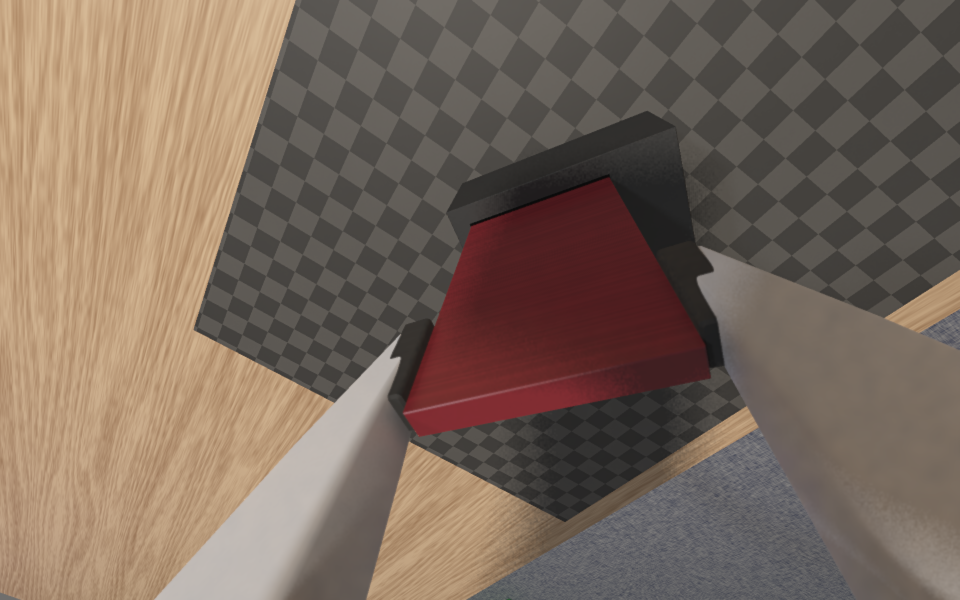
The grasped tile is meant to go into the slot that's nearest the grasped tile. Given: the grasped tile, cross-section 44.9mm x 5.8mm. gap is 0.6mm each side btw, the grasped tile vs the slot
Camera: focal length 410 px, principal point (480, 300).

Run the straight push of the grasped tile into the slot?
Yes. It's lined up and straight, so guide it straight in.
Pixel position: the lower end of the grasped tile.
(539, 211)
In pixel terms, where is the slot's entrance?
(539, 210)
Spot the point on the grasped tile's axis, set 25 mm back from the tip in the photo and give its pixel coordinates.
(540, 242)
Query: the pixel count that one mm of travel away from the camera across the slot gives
3.0
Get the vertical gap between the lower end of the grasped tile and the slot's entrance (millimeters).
1 mm
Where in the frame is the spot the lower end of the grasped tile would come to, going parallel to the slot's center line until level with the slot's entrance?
(539, 209)
